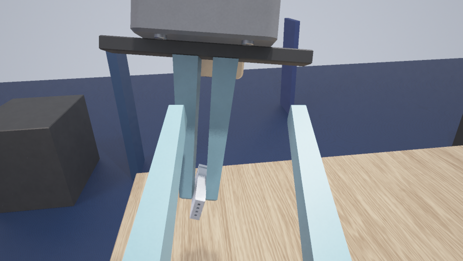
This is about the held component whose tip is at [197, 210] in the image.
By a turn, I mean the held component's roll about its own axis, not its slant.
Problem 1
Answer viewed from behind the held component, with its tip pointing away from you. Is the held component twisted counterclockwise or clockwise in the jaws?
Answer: counterclockwise

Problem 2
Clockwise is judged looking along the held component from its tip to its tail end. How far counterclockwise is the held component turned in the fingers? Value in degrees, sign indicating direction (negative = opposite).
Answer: -12.6

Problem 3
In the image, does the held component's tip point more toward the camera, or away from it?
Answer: toward
